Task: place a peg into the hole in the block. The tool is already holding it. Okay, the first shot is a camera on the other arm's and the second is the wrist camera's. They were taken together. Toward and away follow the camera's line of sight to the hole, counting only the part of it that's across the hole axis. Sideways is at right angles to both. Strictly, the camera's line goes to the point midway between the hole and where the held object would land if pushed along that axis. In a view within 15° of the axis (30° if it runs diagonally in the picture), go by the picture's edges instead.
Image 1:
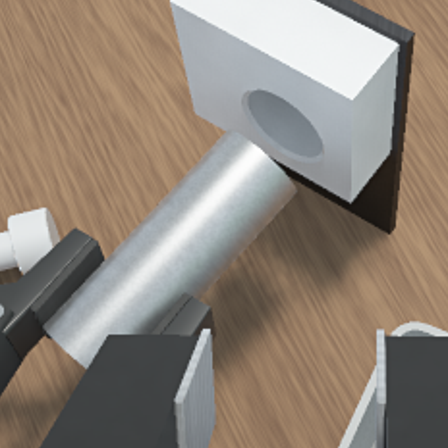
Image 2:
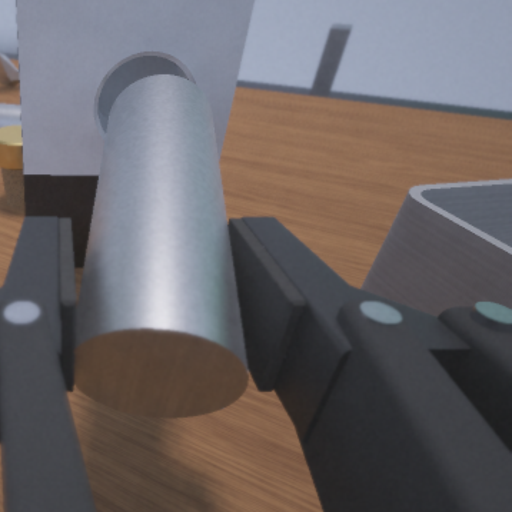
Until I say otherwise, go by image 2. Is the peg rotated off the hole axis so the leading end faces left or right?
right

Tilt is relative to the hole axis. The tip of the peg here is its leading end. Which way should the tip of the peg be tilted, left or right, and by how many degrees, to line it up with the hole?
Left, 13 degrees
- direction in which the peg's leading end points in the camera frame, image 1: [0.65, -0.74, 0.18]
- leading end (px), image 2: x=158, y=124
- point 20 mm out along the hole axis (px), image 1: x=244, y=171
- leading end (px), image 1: x=262, y=161
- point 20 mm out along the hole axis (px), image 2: x=155, y=129
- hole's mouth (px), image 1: x=282, y=127

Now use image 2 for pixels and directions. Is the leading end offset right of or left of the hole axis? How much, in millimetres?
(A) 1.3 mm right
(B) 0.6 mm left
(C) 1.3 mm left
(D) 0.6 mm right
A
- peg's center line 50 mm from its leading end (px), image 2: x=156, y=250
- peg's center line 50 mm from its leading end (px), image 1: x=150, y=282

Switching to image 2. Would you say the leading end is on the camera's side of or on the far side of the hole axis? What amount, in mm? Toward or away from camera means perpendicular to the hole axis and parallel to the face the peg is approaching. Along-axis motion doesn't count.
far side, 1.7 mm
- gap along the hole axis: 13.5 mm

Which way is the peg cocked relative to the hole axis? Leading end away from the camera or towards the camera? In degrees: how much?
towards, 6 deg

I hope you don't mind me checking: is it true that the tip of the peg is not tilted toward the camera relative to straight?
No
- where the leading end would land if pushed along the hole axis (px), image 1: x=287, y=131
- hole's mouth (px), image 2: x=145, y=107
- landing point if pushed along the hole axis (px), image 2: x=151, y=110
